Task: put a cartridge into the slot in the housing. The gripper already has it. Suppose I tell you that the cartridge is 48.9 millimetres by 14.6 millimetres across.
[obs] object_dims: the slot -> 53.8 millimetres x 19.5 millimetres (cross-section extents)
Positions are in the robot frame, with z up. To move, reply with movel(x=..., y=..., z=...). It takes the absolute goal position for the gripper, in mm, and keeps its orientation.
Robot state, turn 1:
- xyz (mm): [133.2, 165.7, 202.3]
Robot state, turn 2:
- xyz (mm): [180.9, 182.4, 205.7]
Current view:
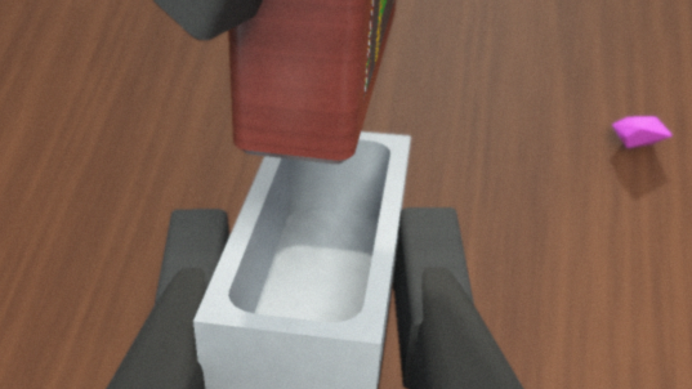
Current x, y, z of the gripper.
[180.9, 182.4, 205.7]

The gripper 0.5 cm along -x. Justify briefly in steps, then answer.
Now at [180.9, 182.4, 205.7]
Move by [-5.0, 0.0, 0.0]
x: 180.9 - 5.0 = 175.9
y: 182.4 + 0.0 = 182.4
z: 205.7 + 0.0 = 205.7
Final answer: movel(x=175.9, y=182.4, z=205.7)
